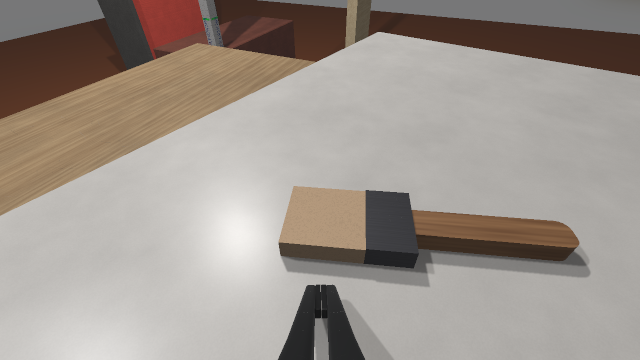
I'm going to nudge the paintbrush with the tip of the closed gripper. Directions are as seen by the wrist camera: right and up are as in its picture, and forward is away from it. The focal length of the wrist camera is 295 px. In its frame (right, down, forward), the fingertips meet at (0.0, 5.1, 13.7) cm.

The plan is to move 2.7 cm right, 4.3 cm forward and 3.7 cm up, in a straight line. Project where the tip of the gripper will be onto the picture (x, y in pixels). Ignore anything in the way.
(365, 201)

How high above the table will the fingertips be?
0.8 cm

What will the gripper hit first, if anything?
The paintbrush
